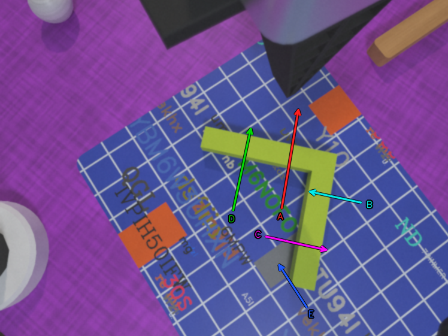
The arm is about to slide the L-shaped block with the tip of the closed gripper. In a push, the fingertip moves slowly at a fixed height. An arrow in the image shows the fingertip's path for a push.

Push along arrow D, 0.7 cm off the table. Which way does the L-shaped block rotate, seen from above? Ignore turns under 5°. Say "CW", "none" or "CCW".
CW
